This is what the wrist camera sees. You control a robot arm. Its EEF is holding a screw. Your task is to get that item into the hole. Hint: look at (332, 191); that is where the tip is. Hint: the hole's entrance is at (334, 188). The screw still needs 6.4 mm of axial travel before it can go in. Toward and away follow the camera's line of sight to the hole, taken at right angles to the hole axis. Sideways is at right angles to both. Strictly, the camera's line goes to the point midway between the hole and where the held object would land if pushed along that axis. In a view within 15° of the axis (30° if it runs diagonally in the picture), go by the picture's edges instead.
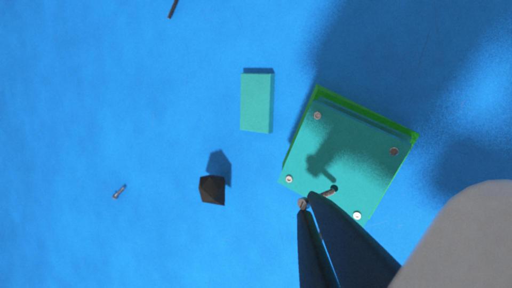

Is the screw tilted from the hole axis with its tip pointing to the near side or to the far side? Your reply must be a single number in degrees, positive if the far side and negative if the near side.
-11
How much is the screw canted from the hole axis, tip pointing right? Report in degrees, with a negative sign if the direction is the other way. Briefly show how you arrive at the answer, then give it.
Tip at (332, 191)
20 mm back along its center line: (304, 203)
If it were straight, that would be at (323, 208)
The difference has a component of 19.4 px left
At about 2.3 px/mm, that's 19.4 / 2.3 = 8.4 mm
Its rear end leans asin(8.4 / 20) = 25° that way, so its tip points right
=> 25
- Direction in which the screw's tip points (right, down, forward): [0.77, -0.18, 0.61]
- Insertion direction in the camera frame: [0.40, -0.25, 0.88]
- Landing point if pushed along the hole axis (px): (335, 186)
